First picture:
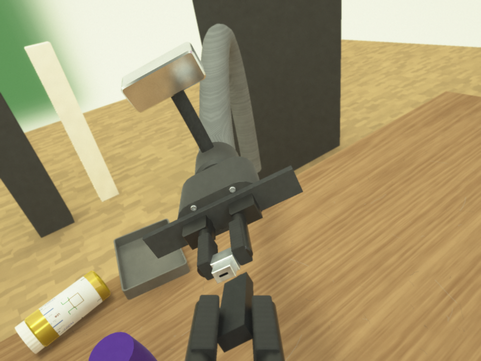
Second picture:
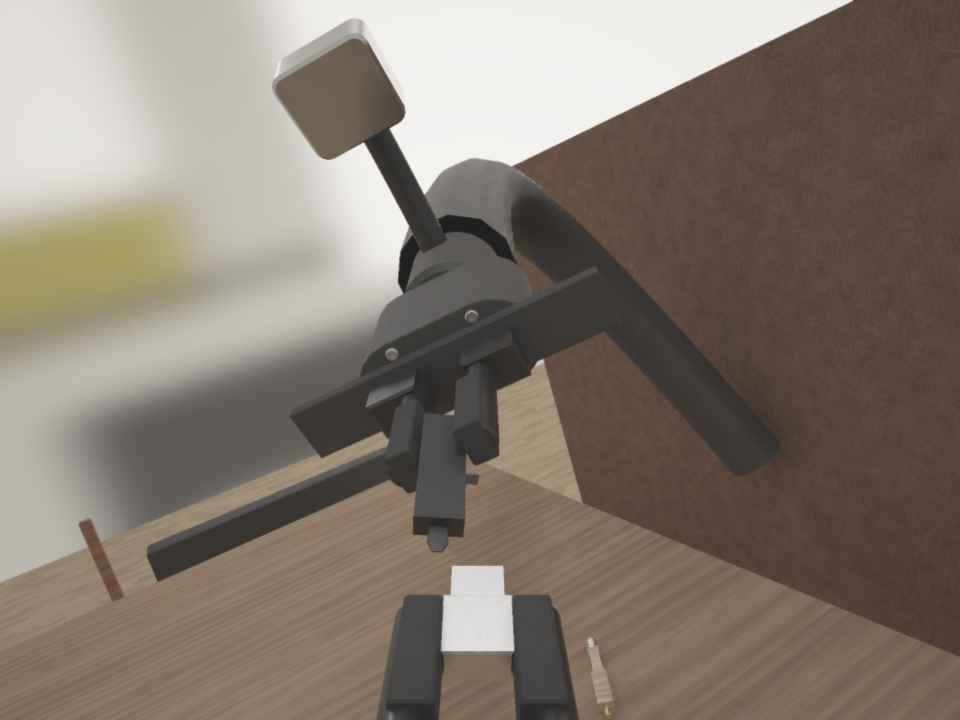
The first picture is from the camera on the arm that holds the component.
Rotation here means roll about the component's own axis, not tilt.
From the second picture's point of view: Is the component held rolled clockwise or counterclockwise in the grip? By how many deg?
32° clockwise

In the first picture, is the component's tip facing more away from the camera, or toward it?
Away
